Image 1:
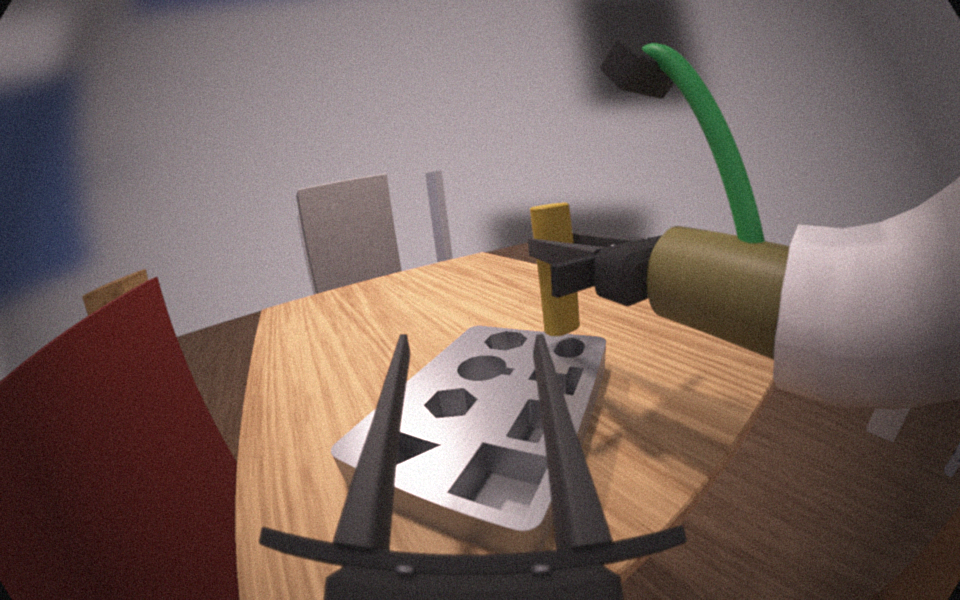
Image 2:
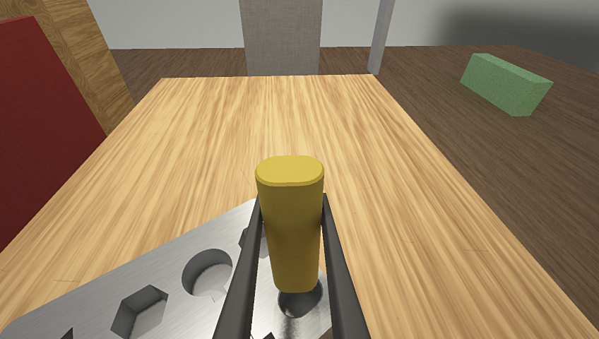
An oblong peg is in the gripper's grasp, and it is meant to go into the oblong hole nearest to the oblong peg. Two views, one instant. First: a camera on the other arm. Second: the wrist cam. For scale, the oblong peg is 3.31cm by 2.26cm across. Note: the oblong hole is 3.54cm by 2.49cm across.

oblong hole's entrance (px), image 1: (569, 347)
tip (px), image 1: (562, 329)
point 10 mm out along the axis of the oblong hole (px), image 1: (569, 336)
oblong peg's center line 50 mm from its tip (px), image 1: (557, 272)
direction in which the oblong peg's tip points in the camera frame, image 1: [0.16, 0.94, 0.31]
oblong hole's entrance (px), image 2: (300, 294)
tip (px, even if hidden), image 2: (295, 277)
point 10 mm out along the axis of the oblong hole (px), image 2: (301, 288)
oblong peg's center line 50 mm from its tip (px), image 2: (293, 237)
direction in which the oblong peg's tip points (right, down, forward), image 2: [0.02, 0.78, 0.63]
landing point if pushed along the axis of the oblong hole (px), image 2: (295, 287)
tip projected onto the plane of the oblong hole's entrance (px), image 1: (562, 346)

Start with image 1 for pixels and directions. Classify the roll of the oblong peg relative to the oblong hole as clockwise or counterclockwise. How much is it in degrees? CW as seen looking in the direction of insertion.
clockwise, 36°

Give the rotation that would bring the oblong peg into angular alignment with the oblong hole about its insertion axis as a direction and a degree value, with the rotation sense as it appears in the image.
anticlockwise 36 deg

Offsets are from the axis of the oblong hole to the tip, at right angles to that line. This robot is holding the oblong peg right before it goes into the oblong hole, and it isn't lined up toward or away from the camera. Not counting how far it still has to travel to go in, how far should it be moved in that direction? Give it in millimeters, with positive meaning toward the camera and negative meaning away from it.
+1.6 mm

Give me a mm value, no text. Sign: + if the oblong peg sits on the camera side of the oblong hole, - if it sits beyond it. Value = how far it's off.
-1.6

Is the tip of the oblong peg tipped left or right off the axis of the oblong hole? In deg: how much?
right, 3°

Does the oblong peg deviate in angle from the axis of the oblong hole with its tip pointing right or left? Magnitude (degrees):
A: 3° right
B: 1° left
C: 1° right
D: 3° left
A

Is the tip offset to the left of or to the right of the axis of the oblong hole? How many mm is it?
left, 6.4 mm

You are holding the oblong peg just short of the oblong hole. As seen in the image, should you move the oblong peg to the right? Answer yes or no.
Yes

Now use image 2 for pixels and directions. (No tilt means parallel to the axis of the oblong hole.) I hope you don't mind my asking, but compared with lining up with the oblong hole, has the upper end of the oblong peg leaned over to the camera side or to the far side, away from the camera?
Far side

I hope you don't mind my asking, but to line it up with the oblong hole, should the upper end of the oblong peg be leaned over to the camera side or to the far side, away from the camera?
Camera side
